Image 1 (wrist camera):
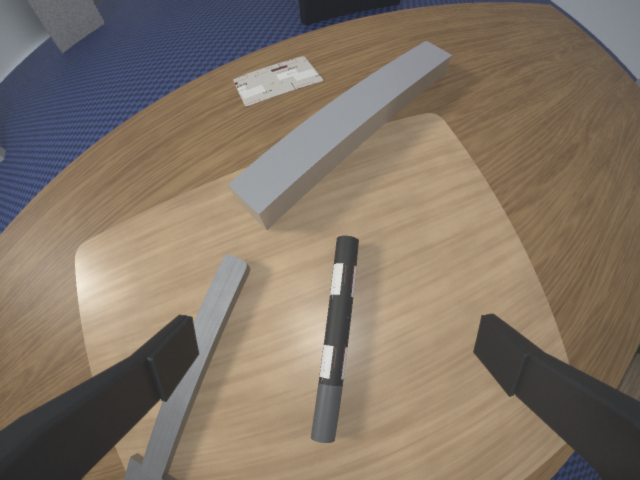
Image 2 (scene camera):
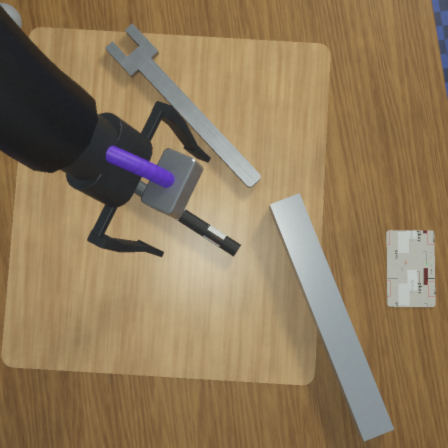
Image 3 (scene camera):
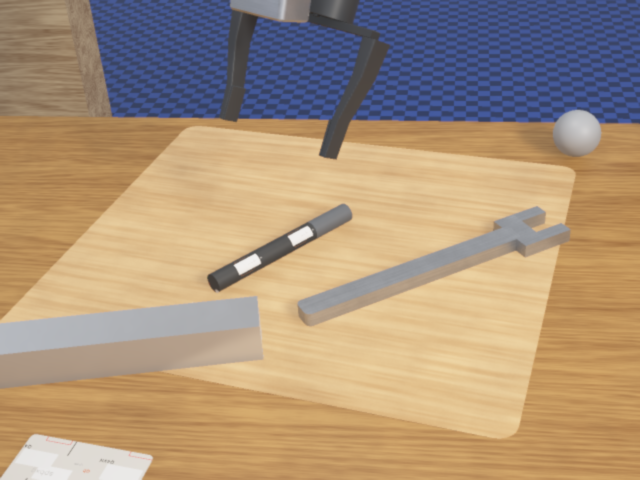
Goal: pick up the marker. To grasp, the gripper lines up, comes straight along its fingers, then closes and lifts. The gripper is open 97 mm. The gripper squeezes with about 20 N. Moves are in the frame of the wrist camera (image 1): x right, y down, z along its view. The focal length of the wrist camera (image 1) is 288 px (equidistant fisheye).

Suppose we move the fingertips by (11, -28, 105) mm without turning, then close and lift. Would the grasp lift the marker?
No.

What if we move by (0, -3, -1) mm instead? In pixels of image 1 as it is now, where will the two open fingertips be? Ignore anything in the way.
(194, 326) and (478, 325)

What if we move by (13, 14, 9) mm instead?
(241, 365) and (487, 356)

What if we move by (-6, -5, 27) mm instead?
(208, 303) and (435, 305)

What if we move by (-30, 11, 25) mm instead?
(162, 335) and (380, 346)
